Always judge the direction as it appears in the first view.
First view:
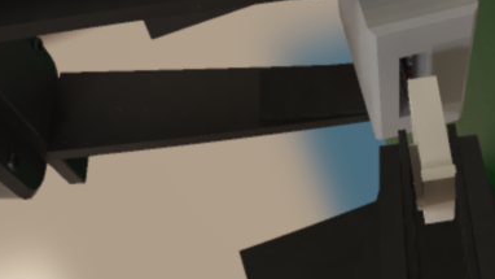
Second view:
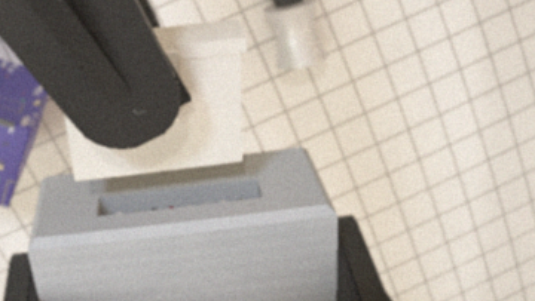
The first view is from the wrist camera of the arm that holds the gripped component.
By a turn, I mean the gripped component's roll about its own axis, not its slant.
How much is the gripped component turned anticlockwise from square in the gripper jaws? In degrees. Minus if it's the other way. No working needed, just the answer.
-2
